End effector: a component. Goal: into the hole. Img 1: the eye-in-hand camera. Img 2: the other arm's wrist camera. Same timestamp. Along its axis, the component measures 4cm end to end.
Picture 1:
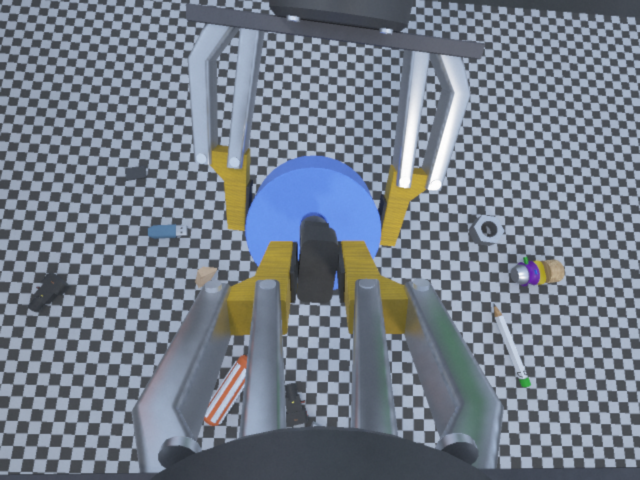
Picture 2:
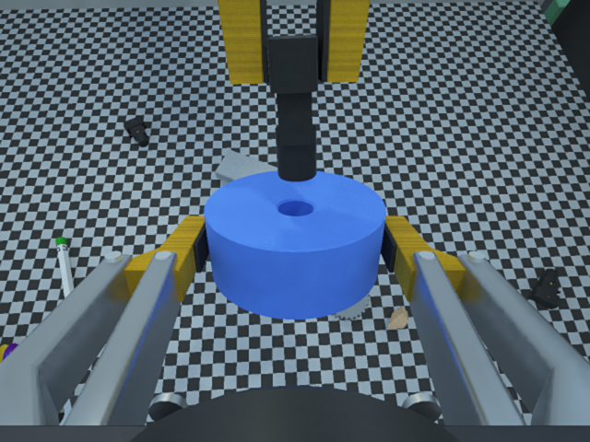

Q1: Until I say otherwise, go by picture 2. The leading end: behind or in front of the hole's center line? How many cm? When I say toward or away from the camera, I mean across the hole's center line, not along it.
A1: in front, 0.44 cm
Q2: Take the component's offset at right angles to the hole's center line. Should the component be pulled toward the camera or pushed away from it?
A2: pushed
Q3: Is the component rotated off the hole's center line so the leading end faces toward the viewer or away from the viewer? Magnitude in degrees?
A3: 0°
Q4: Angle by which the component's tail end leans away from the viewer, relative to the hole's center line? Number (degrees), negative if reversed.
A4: 0
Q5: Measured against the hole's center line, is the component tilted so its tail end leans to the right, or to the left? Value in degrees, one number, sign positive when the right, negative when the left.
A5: -2
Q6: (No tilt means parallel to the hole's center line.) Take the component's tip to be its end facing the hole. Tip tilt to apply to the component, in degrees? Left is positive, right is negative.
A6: +2°
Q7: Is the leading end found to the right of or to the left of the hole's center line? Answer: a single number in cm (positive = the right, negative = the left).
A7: 0.05
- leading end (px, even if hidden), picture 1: (313, 228)
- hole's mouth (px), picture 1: (313, 226)
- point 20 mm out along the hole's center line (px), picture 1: (313, 243)
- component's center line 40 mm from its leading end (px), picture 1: (317, 272)
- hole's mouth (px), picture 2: (295, 206)
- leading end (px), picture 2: (297, 174)
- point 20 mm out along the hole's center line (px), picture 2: (295, 152)
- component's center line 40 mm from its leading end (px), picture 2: (292, 38)
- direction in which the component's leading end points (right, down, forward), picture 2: [0.04, 0.87, 0.49]
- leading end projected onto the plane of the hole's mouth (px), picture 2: (297, 212)
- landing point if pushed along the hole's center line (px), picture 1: (313, 217)
